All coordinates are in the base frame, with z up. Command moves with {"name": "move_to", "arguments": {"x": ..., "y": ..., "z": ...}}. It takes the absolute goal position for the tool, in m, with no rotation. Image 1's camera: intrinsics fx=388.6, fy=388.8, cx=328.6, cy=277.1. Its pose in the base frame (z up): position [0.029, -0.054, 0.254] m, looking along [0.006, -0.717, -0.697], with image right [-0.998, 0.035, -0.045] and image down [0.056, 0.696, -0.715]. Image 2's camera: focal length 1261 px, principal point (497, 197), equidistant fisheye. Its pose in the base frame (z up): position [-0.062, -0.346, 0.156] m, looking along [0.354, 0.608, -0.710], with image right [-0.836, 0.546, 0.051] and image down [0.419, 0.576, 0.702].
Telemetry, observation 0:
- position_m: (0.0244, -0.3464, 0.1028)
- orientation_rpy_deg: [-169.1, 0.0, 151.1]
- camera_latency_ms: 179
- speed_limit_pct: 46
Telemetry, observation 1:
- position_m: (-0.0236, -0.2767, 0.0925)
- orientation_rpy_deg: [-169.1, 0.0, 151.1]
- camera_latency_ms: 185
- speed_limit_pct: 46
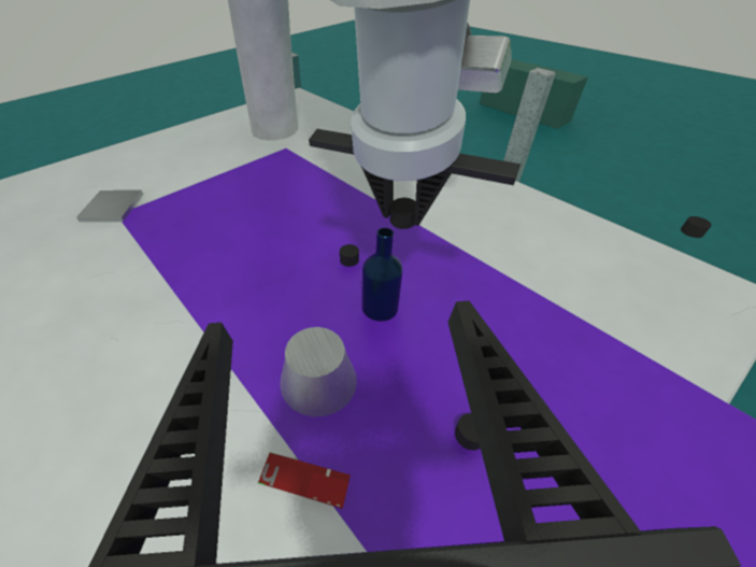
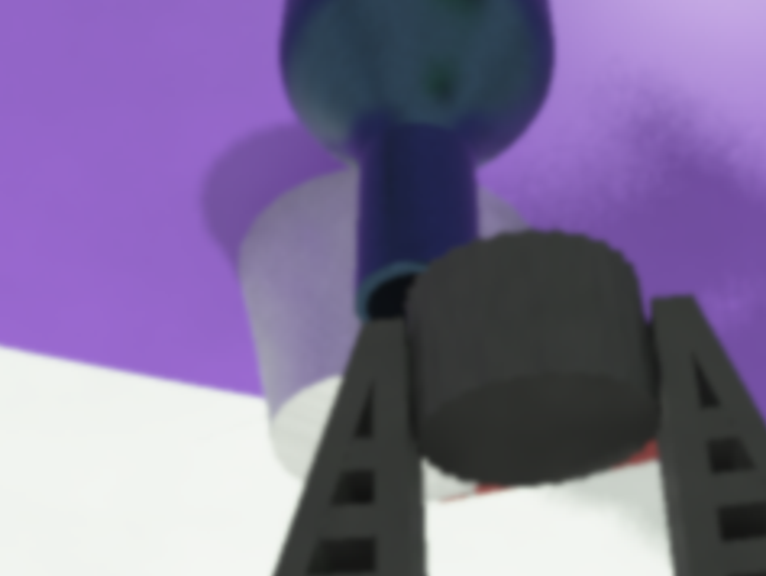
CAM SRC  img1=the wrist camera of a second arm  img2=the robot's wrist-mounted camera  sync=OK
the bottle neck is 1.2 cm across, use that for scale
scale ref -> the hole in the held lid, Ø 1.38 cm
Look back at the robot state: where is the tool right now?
(-0.0236, -0.2767, 0.0925)
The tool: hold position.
{"name": "move_to", "arguments": {"x": -0.0236, "y": -0.2767, "z": 0.0925}}
